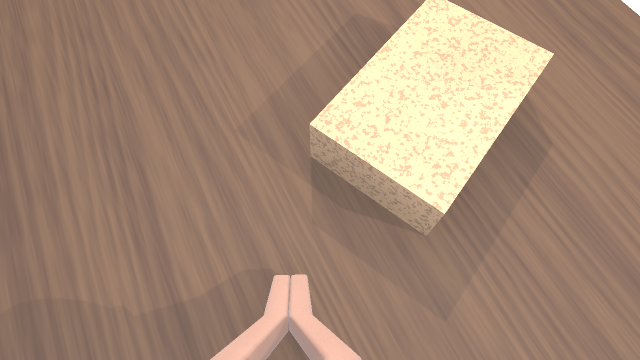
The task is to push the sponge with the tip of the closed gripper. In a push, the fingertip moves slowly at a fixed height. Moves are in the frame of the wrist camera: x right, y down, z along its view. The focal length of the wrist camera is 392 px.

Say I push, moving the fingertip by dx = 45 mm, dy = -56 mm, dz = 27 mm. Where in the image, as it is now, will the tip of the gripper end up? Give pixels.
(392, 148)

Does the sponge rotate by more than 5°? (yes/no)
no
